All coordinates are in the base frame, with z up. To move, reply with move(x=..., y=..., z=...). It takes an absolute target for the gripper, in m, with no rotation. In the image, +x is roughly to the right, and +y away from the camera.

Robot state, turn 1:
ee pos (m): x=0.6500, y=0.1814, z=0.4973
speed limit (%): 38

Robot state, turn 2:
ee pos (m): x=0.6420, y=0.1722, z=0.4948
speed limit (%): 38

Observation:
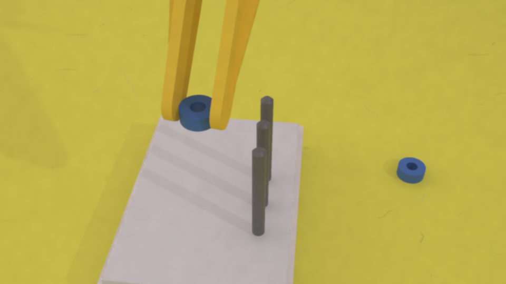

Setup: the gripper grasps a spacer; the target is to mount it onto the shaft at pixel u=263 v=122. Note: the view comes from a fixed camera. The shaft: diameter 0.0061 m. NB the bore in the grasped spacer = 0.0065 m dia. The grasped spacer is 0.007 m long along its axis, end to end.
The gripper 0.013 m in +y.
move(x=0.6420, y=0.1852, z=0.4948)

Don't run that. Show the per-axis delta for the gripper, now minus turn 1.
x=-0.0080, y=-0.0092, z=-0.0025
